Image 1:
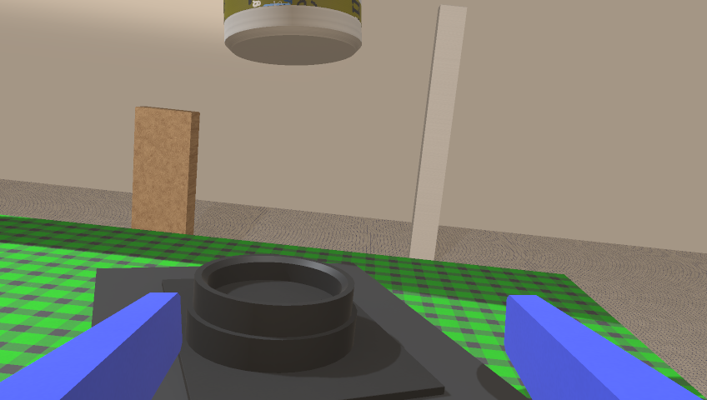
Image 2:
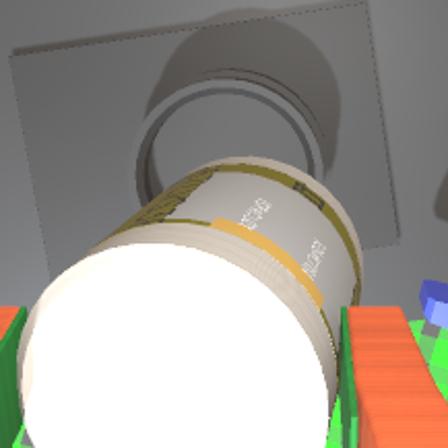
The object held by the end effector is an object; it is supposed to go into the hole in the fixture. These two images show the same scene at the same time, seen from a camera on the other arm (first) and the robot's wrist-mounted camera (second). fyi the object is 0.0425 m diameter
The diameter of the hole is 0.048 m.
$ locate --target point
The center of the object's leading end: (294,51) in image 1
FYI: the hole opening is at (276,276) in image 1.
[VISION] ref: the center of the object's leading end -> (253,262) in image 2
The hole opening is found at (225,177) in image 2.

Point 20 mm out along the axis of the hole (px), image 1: (280,222)
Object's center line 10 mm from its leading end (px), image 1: (293,19)
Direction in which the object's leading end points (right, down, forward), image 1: [0.02, 1.00, 0.03]
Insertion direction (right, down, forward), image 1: [-0.10, 0.98, 0.18]
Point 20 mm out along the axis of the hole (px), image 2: (218,191)
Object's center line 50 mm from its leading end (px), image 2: (163,403)
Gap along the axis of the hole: 77.7 mm
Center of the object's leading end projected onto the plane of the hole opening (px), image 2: (268,183)
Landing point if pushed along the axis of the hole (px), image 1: (275,288)

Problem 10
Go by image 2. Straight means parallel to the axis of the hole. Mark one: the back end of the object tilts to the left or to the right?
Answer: left

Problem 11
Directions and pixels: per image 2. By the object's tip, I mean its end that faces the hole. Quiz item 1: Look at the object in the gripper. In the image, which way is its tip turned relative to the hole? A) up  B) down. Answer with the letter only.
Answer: A

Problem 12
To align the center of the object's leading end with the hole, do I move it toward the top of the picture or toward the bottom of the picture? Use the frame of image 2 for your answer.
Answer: Up

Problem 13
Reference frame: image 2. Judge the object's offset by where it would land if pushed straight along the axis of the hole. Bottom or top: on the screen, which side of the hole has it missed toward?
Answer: bottom

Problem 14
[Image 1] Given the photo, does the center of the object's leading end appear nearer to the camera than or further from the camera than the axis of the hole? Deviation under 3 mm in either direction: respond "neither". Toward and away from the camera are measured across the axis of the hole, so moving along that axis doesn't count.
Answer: Nearer

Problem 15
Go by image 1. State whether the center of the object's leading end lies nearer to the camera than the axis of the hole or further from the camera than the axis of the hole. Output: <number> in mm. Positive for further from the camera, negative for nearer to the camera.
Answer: -12.6
